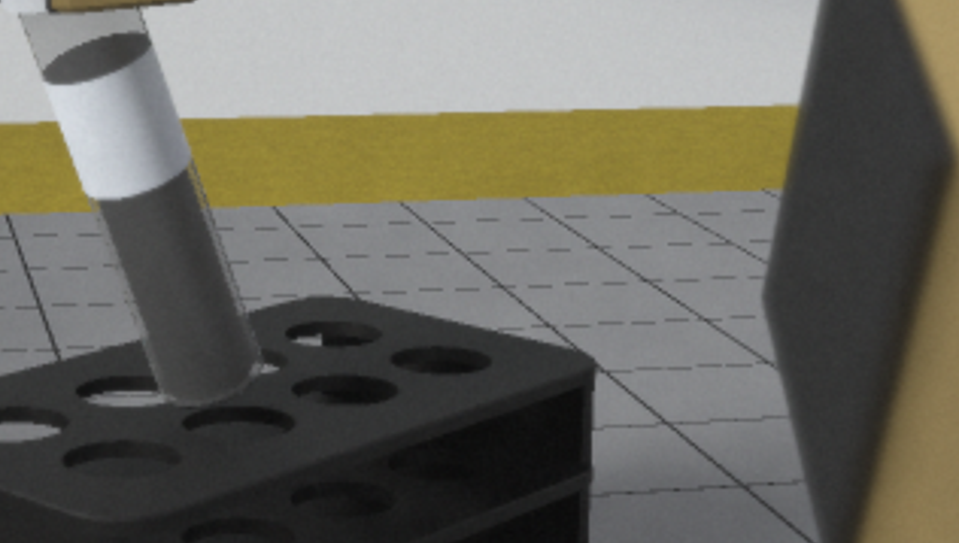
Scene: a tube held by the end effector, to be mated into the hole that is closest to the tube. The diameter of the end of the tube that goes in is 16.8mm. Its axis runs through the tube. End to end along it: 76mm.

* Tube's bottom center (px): [214, 381]
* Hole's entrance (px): [239, 422]
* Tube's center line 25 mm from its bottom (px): [164, 244]
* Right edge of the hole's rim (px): [296, 422]
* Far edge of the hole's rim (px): [239, 405]
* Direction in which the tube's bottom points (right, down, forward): [0.27, 0.87, 0.41]
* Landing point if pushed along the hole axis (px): [214, 415]

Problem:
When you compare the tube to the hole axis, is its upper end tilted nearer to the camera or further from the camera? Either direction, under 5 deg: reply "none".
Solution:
Nearer

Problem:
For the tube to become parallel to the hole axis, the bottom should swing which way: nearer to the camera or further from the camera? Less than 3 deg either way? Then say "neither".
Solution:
Nearer

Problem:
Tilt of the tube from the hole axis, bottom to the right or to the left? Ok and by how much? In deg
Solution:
18 deg right

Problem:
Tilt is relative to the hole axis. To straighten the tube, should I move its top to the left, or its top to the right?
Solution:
Top to the right

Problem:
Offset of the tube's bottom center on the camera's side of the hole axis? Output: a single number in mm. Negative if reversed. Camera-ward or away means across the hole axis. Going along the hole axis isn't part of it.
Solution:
-4
